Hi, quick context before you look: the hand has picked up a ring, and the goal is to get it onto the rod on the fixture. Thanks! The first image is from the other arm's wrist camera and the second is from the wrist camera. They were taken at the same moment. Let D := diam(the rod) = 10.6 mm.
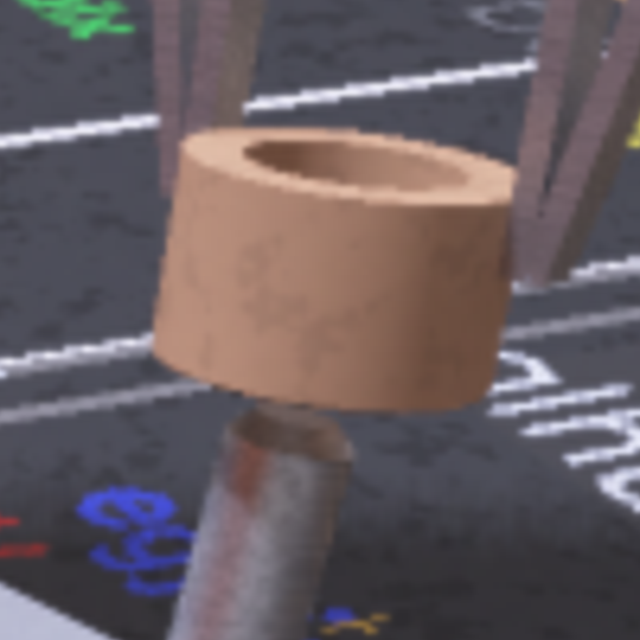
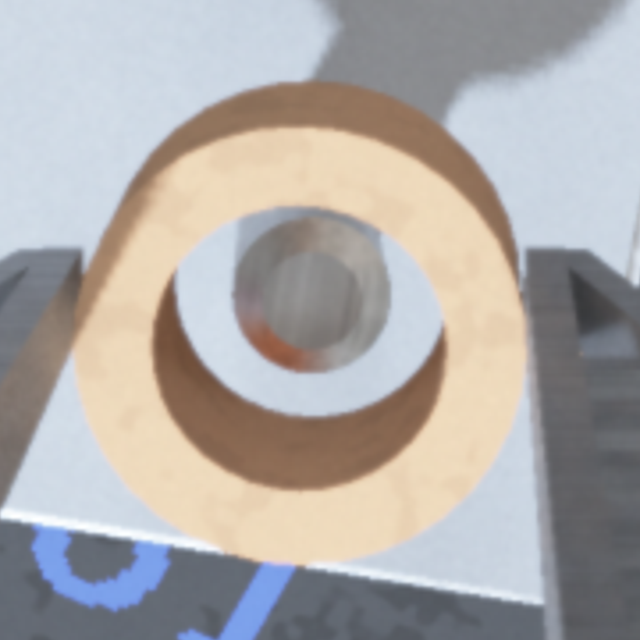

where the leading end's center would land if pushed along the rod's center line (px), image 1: [307, 413]
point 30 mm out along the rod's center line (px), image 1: [401, 28]
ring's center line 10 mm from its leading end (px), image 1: [342, 240]

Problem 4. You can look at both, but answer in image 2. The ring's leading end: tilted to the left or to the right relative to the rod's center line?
right

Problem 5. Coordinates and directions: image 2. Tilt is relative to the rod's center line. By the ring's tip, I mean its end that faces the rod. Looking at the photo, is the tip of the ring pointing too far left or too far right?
It's pointing too far right.

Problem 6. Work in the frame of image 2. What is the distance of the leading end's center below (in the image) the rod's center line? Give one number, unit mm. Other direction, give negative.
-1.7
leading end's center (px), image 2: [312, 285]
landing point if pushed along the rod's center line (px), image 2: [311, 275]
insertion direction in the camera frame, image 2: [-0.06, -0.16, 0.98]
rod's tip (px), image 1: [296, 415]
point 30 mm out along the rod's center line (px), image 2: [320, 397]
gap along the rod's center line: 3.7 mm

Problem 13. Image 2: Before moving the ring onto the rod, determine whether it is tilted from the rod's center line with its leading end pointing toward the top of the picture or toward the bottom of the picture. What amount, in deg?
up, 4 degrees

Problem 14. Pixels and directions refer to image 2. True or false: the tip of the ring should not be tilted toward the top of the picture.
True
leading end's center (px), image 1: [320, 368]
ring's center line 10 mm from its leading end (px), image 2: [304, 324]
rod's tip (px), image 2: [312, 301]

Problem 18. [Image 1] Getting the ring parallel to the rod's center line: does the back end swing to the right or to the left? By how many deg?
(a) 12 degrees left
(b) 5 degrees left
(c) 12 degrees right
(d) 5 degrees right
d
